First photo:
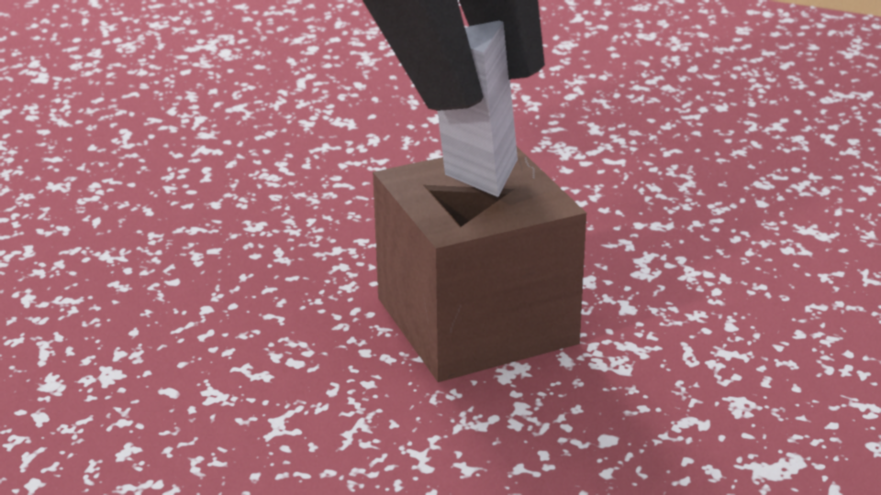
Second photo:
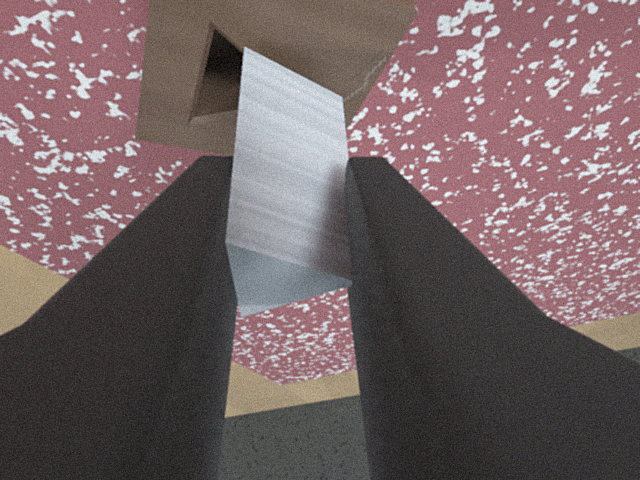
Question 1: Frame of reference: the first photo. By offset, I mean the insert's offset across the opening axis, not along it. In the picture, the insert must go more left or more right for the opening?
More left
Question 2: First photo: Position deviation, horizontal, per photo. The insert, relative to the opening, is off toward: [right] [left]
Right
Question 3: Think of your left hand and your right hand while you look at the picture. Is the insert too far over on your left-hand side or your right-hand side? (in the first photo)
It's too far over on the right-hand side.
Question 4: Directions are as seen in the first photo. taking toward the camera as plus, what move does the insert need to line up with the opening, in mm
+5.4 mm
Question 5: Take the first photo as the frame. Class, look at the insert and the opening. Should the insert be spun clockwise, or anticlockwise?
clockwise
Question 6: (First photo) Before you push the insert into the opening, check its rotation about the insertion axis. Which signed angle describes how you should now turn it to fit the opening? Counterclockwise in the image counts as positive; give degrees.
-20°
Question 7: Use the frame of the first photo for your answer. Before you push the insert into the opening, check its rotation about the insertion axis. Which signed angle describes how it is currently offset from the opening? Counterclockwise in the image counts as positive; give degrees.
+20°
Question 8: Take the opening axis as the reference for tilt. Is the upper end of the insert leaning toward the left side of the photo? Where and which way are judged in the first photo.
Yes
